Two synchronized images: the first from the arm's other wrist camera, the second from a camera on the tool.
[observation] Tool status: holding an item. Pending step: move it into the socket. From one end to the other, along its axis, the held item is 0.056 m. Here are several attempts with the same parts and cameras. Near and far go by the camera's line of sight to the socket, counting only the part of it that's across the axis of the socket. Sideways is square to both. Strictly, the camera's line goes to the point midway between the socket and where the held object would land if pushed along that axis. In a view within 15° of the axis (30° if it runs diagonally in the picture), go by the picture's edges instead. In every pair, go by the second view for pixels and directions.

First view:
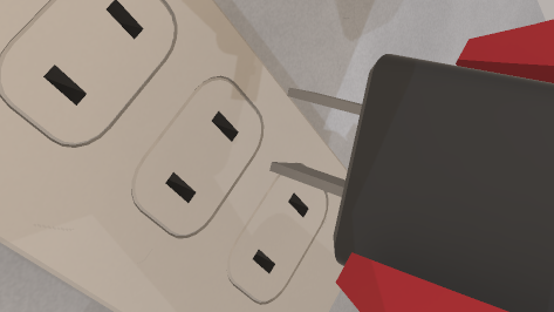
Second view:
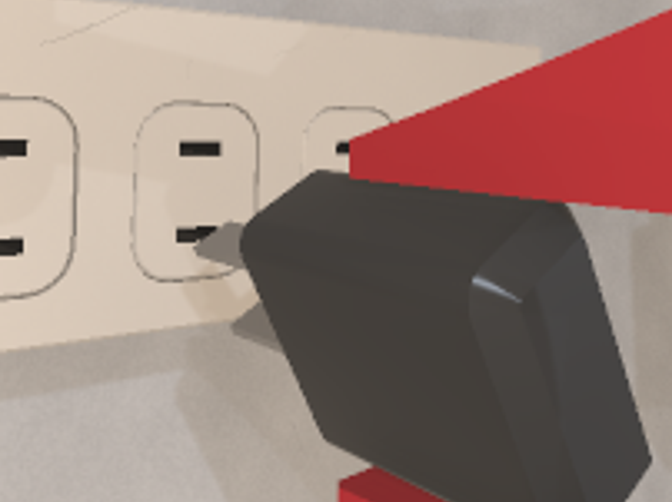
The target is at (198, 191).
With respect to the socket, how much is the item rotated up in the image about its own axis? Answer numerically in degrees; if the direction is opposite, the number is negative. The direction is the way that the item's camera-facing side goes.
-30
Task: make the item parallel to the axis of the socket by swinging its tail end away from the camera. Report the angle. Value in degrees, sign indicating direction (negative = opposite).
-2
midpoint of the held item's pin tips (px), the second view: (229, 277)
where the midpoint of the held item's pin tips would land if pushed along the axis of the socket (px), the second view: (185, 262)
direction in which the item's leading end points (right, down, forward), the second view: [-0.64, -0.01, 0.77]
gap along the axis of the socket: 12.2 mm

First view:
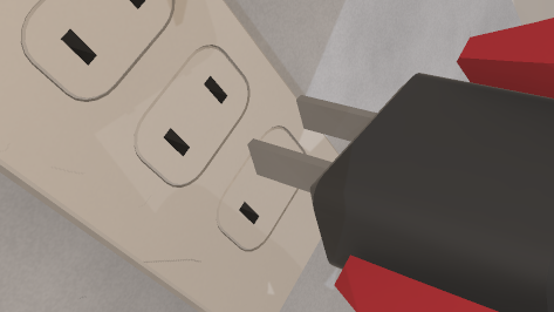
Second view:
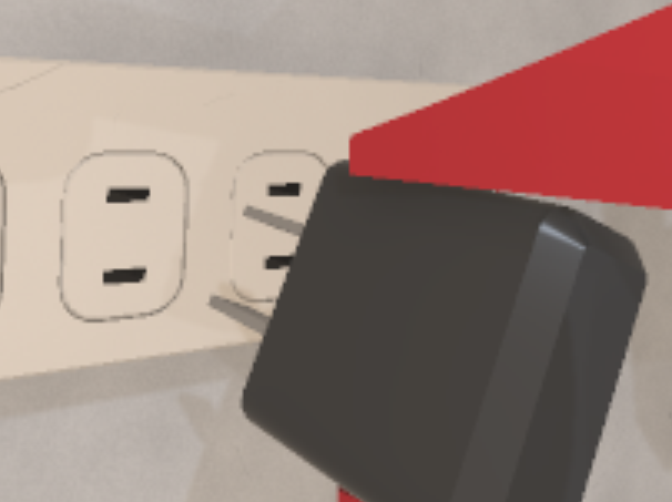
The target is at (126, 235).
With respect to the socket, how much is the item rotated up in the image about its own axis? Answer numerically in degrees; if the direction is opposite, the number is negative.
20
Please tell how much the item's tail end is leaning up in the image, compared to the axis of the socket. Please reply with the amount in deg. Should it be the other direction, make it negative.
-3
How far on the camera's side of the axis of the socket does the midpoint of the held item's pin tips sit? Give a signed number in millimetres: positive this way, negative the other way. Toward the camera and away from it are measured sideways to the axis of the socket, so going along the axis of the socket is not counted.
-5.4
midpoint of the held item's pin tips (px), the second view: (244, 260)
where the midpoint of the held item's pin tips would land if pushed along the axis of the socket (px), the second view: (160, 232)
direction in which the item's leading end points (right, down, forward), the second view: [-0.57, -0.06, 0.82]
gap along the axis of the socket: 25.9 mm

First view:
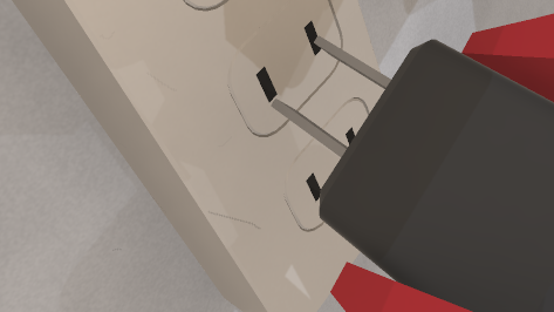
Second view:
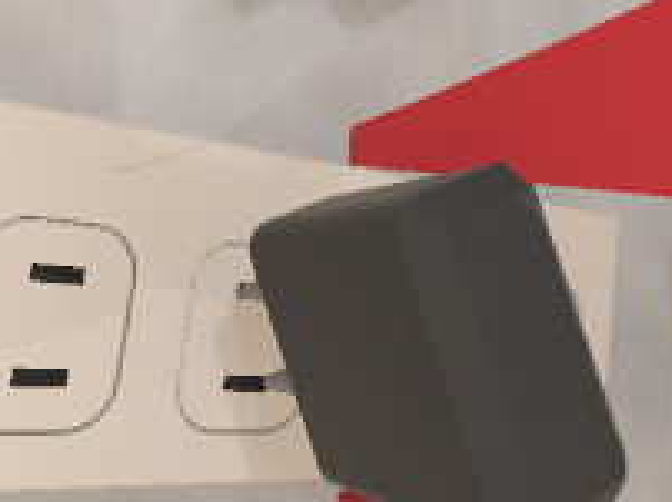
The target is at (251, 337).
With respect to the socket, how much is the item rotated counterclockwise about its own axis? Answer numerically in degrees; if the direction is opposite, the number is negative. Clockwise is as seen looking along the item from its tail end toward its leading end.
25
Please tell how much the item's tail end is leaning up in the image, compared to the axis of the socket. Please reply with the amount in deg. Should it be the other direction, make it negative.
5
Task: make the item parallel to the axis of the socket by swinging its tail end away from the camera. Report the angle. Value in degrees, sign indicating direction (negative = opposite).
8
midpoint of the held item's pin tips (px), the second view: (268, 329)
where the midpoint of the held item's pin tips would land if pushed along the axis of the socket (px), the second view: (252, 324)
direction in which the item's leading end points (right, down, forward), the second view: [-0.45, 0.20, 0.87]
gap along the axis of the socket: 4.5 mm

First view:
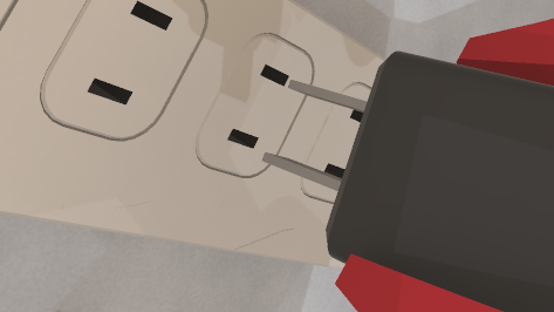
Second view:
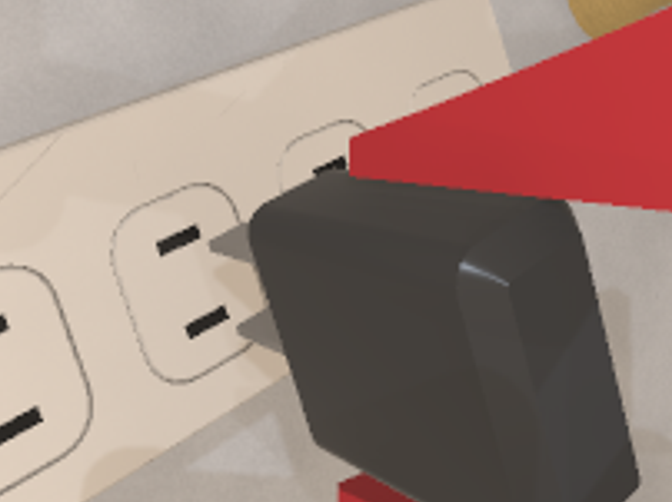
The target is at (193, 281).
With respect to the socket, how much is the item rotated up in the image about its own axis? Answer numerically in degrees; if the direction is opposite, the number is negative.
-3
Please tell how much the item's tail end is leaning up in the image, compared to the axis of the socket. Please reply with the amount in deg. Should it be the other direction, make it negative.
-7
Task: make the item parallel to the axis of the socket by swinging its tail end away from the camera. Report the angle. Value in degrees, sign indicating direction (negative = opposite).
-2
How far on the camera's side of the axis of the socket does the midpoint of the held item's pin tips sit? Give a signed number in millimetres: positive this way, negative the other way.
-1.9
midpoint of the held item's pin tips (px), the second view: (240, 277)
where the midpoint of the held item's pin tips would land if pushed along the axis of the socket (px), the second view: (205, 274)
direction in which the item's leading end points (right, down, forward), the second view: [-0.59, 0.00, 0.81]
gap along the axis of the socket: 9.9 mm

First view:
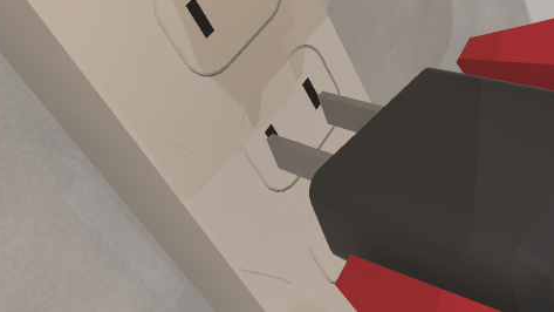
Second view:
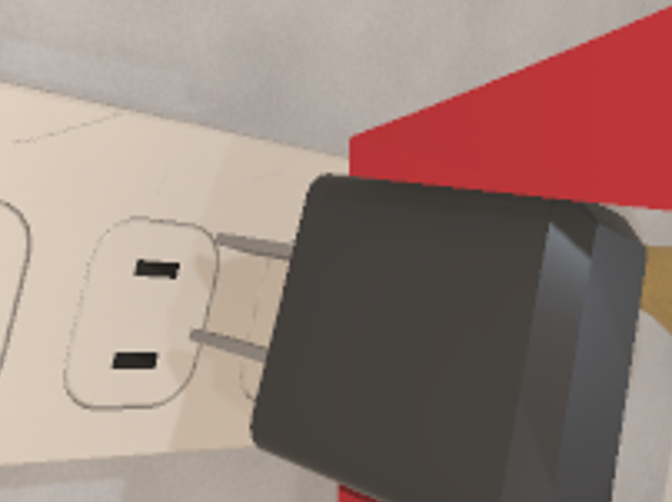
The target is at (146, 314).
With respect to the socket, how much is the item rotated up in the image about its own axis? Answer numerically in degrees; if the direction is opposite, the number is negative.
8
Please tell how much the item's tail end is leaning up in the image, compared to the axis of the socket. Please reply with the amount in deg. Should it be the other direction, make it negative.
7
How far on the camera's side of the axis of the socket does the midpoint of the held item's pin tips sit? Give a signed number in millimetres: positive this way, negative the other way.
-2.4
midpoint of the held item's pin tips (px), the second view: (219, 289)
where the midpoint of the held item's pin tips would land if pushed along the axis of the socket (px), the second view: (185, 272)
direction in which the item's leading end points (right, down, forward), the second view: [-0.68, 0.02, 0.73]
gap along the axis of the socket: 8.5 mm
